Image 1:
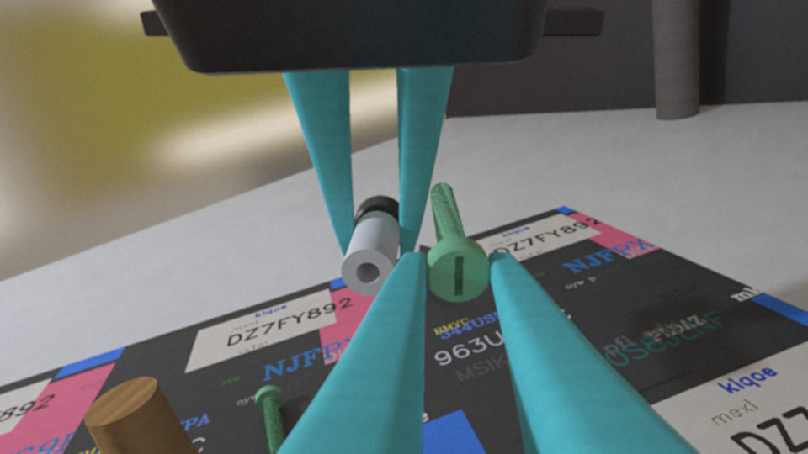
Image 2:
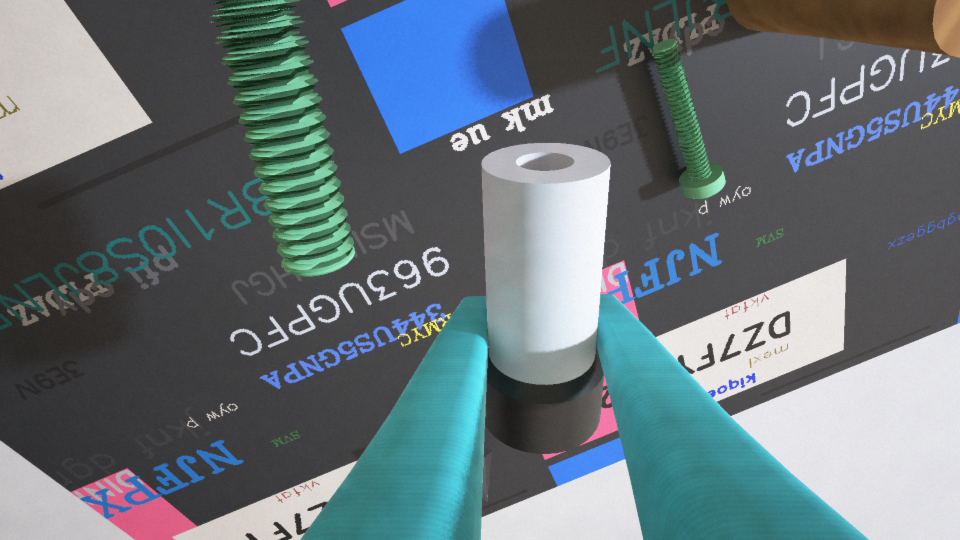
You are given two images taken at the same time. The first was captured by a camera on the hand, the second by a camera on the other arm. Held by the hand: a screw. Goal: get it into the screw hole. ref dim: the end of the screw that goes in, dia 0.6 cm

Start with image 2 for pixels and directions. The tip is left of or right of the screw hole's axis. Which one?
Left

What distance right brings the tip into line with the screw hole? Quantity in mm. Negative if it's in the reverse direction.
22.3

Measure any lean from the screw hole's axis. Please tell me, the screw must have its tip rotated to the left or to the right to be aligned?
To the left.

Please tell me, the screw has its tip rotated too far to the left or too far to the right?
Too far to the right.

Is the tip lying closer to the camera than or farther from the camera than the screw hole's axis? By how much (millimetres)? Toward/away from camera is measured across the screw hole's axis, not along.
22.4 mm closer

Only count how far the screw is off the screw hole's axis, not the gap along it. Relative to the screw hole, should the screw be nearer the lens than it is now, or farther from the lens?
Farther

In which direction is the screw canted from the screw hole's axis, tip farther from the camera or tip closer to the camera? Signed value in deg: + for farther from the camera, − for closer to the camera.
-0.2
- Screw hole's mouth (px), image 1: (367, 273)
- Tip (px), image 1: (441, 192)
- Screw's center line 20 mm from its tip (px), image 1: (448, 224)
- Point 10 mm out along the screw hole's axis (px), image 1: (363, 292)
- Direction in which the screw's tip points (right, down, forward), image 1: [0.01, -0.41, 0.91]
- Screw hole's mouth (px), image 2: (545, 161)
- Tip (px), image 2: (319, 260)
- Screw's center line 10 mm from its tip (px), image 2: (288, 139)
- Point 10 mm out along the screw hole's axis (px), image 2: (546, 73)
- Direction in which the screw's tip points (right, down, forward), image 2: [0.09, 0.87, 0.48]
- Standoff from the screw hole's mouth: 0.3 mm
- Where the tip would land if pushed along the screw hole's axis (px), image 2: (320, 263)
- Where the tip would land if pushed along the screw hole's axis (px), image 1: (441, 192)
